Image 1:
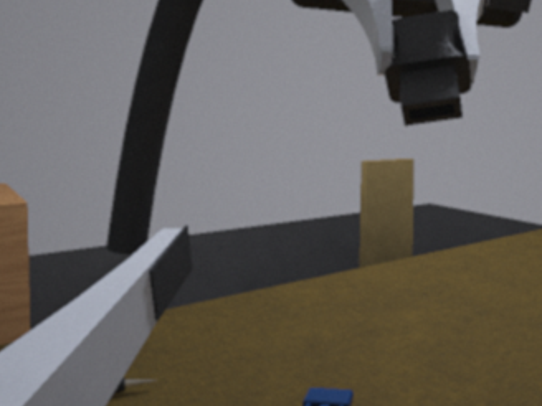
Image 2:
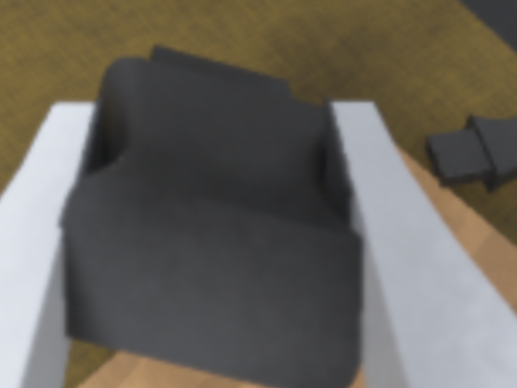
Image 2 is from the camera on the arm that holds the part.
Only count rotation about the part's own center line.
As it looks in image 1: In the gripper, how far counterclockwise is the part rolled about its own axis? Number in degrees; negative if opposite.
16
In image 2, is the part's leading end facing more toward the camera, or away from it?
Away
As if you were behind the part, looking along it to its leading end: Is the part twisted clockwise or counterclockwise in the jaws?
Clockwise
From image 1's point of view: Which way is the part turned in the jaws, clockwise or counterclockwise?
Counterclockwise
